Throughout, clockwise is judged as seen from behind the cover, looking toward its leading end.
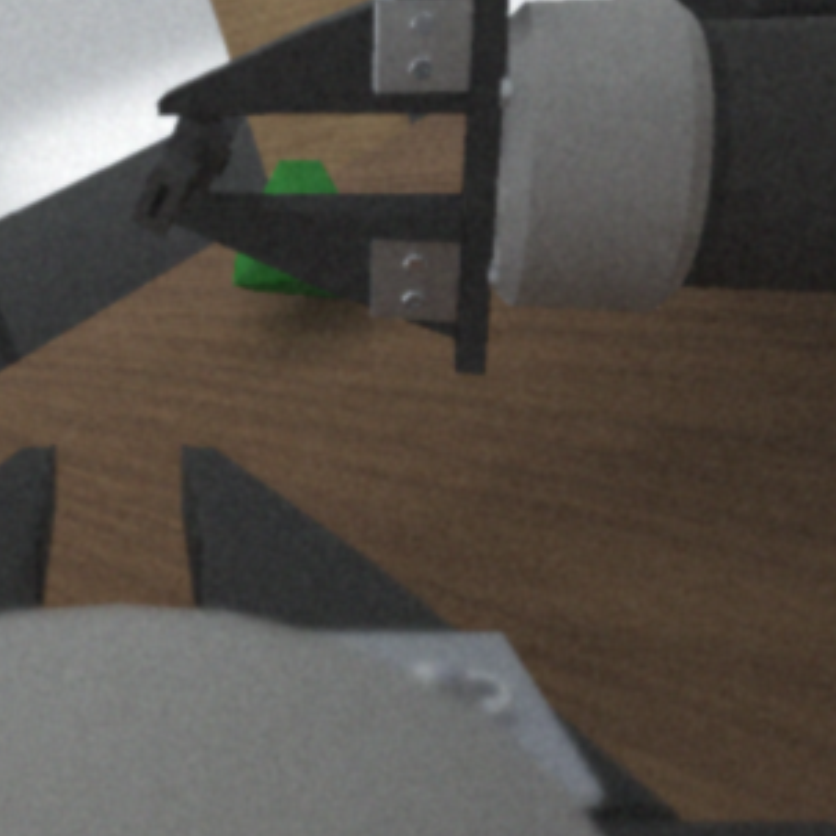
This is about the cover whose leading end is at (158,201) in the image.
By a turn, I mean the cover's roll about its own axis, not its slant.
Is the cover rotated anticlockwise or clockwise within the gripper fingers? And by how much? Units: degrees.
anticlockwise, 28°
